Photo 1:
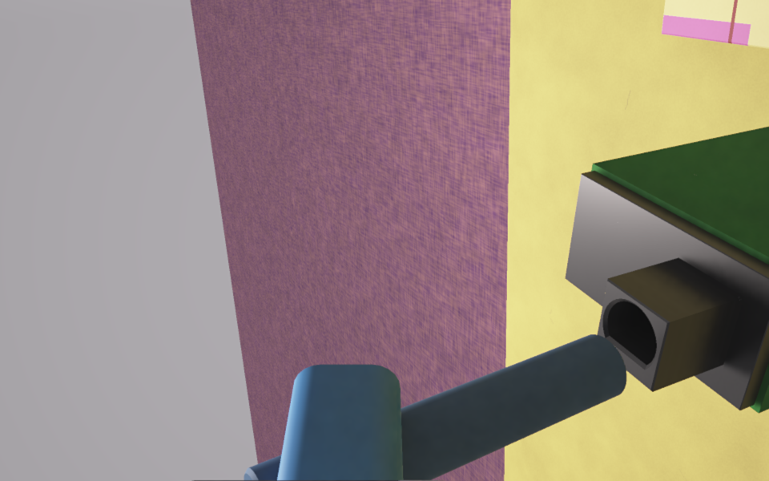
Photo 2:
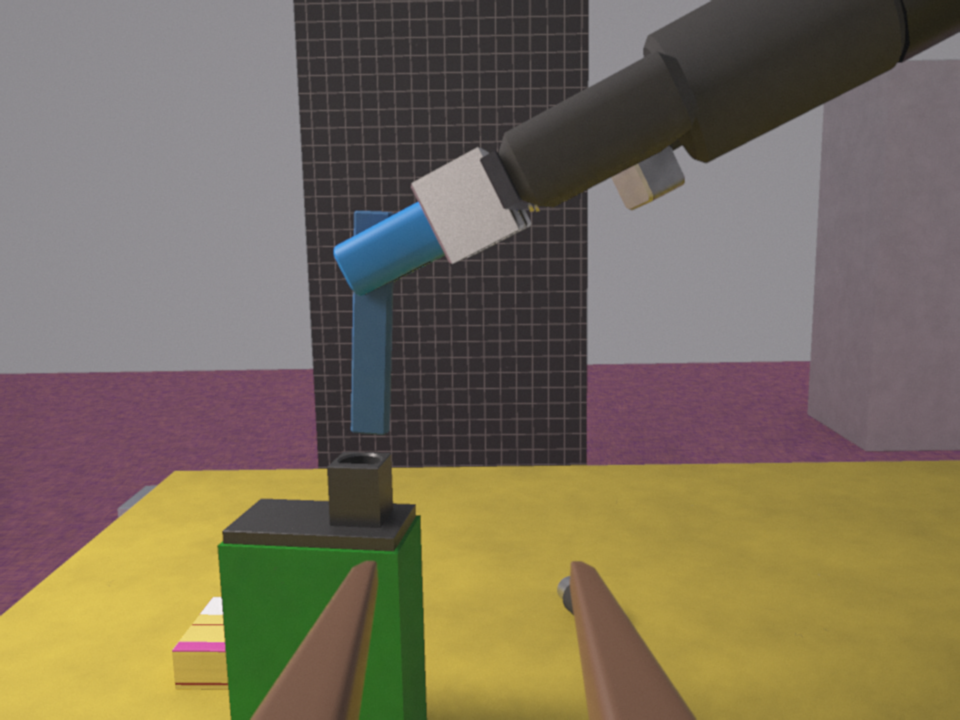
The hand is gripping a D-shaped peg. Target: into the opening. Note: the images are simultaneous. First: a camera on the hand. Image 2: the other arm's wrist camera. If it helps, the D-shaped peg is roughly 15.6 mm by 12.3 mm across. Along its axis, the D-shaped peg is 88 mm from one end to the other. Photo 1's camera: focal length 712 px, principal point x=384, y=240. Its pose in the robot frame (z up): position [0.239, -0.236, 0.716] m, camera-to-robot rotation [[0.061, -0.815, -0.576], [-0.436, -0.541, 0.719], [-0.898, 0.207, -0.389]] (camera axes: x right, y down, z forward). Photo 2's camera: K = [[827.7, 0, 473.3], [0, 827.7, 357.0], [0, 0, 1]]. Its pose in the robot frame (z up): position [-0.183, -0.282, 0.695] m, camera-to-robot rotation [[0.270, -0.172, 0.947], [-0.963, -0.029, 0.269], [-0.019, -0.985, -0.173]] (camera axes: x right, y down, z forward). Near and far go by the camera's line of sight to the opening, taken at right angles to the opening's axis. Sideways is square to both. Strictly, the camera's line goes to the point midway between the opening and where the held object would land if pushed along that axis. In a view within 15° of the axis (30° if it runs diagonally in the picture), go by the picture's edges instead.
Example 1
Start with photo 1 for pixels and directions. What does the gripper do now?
Swing the D-shaped peg's rear end 3° up in the image and 2° farther from the camera, pivoting on its tip. Move the D-shaped peg 4.8 mm up in the image and 2.7 mm farther from the camera. Then slide it straight in.
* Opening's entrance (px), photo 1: x=628, y=334
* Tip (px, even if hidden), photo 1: x=604, y=364
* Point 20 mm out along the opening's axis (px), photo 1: x=565, y=356
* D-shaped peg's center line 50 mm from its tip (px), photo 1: x=429, y=438
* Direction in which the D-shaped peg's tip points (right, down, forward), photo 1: [0.87, -0.23, 0.44]
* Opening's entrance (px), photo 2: x=359, y=459
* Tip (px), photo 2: x=370, y=431
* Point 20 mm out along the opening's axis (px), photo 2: x=357, y=412
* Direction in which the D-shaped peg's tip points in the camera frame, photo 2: [-0.04, 0.98, 0.18]
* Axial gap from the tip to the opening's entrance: 12.4 mm
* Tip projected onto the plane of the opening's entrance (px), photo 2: x=371, y=460
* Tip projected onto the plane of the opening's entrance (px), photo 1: x=643, y=350
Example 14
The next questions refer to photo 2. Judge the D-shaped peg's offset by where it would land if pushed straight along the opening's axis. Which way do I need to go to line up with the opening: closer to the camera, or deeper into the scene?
Deeper into the scene.
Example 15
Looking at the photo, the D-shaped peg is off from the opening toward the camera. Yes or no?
Yes
